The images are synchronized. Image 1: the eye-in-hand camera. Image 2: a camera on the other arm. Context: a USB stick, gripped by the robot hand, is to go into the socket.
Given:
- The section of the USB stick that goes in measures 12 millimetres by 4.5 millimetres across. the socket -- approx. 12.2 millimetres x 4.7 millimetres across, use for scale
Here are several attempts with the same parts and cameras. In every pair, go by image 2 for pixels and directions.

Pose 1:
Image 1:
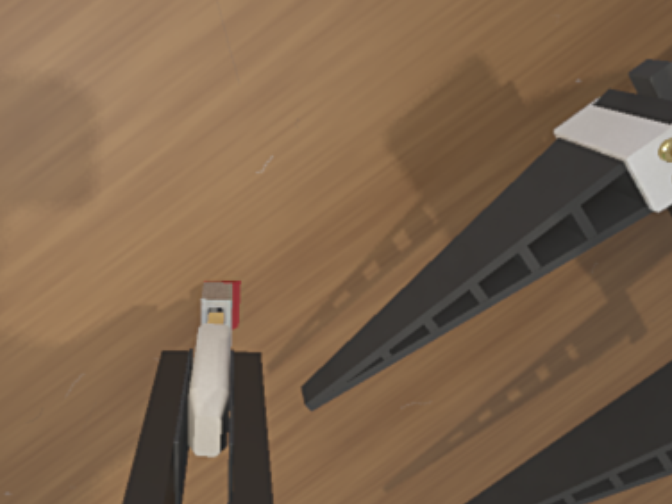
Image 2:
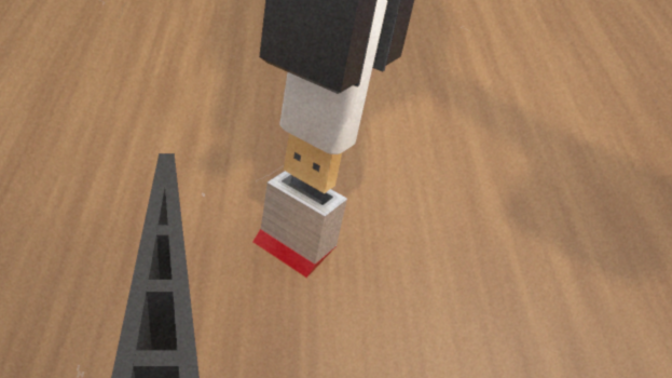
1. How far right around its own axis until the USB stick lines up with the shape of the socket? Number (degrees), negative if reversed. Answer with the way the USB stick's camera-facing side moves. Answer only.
0

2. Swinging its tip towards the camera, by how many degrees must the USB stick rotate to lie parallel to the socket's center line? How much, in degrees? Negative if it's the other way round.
0

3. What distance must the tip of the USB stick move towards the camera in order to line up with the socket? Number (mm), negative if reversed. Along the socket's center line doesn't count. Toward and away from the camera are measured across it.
-0.1

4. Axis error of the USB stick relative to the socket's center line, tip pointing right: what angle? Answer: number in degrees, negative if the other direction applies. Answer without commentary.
0

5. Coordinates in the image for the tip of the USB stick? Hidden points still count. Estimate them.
[308, 178]

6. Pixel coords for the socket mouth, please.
[307, 189]

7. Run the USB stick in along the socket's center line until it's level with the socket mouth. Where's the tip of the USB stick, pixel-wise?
[306, 189]

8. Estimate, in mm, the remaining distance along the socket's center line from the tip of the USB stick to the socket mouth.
3.2 mm

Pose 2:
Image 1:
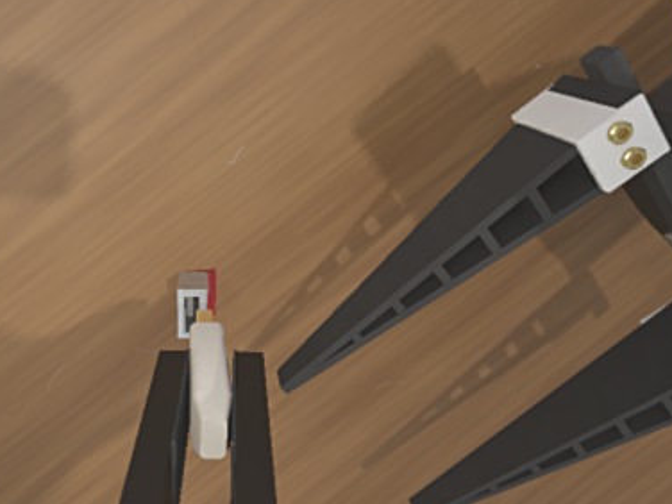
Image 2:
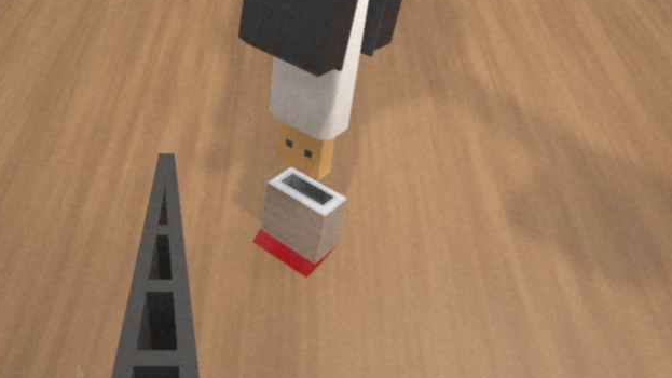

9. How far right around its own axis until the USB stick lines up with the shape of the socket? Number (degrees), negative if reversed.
2

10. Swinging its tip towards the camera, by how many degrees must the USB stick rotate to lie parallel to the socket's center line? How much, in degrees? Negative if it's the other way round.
2

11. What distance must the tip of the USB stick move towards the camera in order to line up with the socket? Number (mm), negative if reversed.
-3.1

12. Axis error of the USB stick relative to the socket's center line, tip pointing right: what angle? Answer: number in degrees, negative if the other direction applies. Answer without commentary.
3

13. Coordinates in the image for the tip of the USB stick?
[302, 165]

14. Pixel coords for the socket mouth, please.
[307, 189]

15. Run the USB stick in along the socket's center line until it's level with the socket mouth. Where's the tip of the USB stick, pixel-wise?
[297, 195]

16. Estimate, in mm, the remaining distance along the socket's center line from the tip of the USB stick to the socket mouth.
8.6 mm

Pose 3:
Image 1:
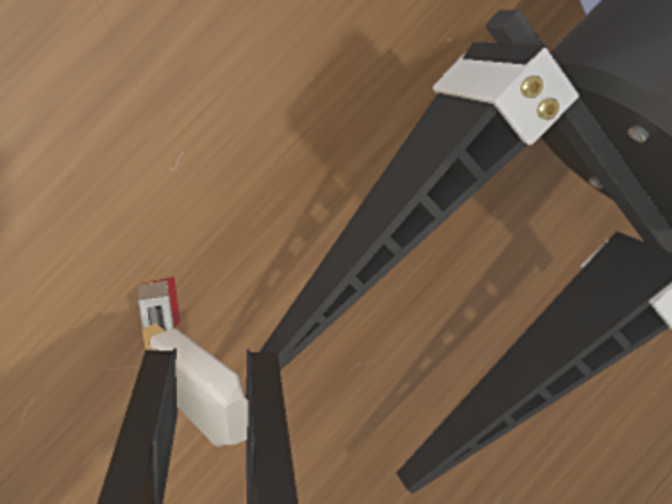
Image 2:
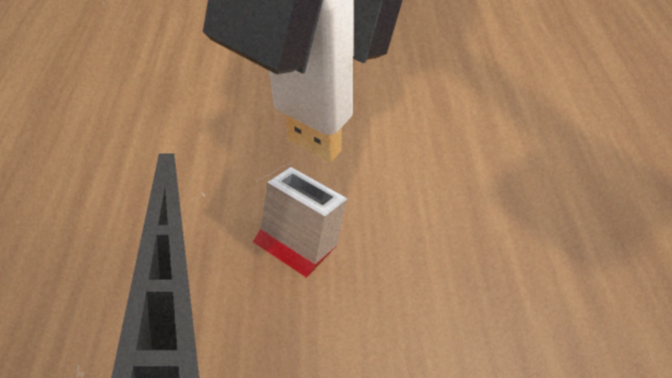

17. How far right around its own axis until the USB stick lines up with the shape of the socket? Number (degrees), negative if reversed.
-1

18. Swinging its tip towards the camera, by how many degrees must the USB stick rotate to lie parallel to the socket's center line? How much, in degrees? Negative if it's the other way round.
19

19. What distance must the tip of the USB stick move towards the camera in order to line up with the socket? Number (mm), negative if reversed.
2.3

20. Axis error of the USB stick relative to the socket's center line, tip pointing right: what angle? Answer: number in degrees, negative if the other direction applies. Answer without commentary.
9

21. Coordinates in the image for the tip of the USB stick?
[314, 145]

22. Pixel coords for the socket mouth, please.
[307, 189]

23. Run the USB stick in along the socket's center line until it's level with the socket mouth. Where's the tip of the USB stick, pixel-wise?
[307, 183]

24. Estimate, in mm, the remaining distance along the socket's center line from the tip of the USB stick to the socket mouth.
10.9 mm

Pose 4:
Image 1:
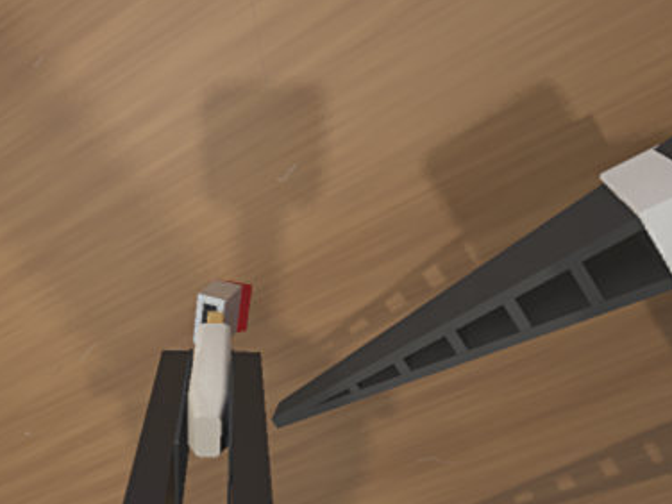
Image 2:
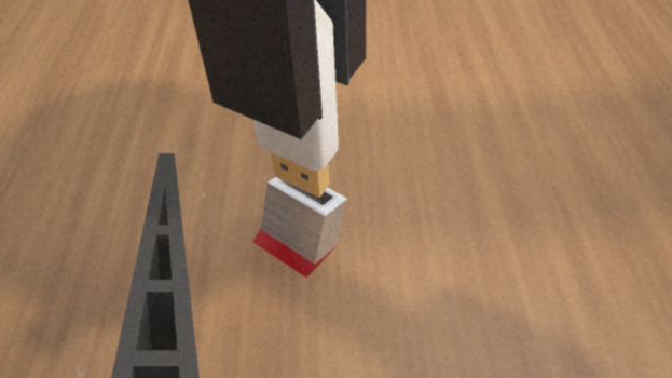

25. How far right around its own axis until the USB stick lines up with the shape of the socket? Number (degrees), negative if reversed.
-5

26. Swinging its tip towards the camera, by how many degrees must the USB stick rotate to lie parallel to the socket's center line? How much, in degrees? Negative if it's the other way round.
18

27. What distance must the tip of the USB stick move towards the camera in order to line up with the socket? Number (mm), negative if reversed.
-4.3

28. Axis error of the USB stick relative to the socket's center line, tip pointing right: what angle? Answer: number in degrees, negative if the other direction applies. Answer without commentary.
10

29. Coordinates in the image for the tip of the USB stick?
[301, 180]

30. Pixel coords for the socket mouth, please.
[307, 189]

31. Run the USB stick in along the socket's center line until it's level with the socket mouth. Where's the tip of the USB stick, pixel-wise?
[298, 198]

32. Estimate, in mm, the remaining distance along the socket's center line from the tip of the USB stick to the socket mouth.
5.2 mm

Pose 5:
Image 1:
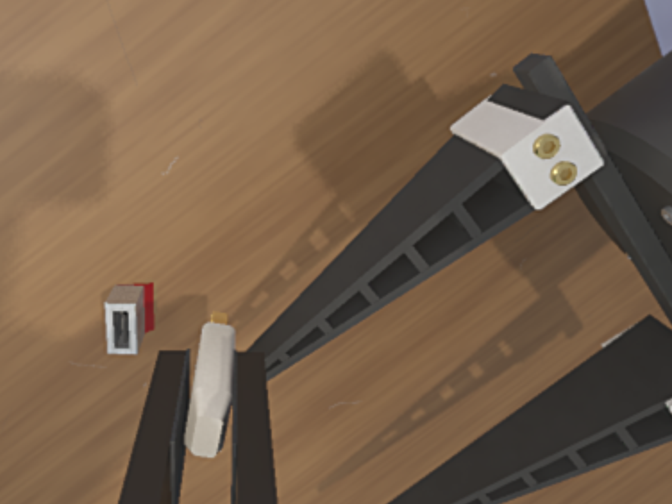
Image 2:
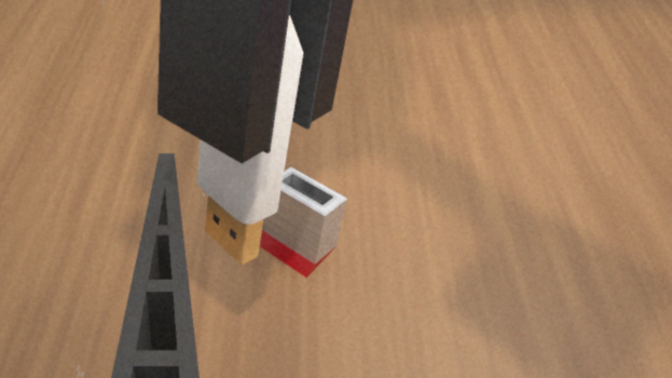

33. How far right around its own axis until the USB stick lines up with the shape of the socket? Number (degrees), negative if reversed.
9

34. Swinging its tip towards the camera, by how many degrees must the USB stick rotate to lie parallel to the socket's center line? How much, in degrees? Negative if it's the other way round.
0

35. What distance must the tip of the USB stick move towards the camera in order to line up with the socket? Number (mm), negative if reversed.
-24.8

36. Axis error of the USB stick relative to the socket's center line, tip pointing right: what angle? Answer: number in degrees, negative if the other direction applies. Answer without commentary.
0

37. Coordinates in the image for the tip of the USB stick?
[230, 244]

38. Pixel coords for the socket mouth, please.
[307, 189]

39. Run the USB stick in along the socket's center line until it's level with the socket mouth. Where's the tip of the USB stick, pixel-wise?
[230, 250]

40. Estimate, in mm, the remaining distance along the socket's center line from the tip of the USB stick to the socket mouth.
1.7 mm

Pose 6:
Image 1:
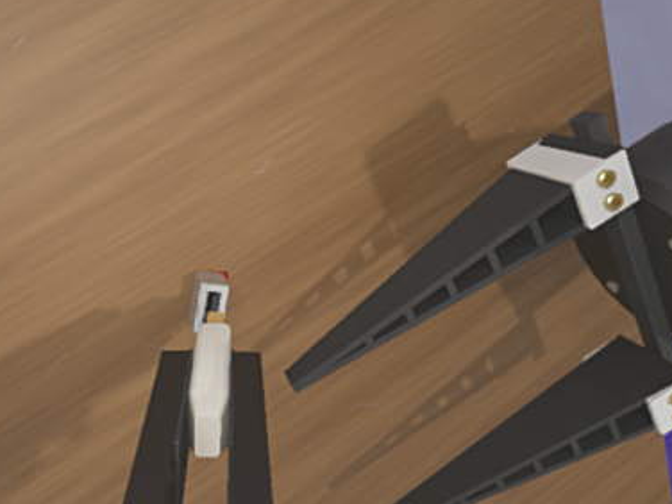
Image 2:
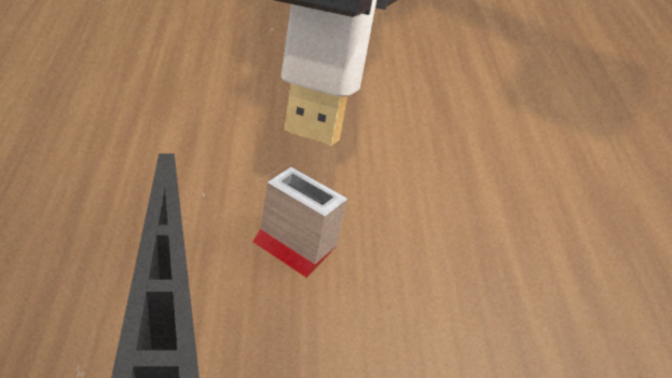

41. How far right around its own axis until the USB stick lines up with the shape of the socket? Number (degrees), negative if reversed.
-9

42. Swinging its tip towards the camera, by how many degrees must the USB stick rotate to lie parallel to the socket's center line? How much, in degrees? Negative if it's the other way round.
-11

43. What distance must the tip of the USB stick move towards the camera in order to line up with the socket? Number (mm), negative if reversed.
1.0

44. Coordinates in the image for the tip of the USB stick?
[311, 135]

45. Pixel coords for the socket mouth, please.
[307, 189]

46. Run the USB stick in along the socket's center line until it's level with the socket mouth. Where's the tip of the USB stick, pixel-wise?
[302, 185]

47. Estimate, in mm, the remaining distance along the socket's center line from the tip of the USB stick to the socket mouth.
14.1 mm
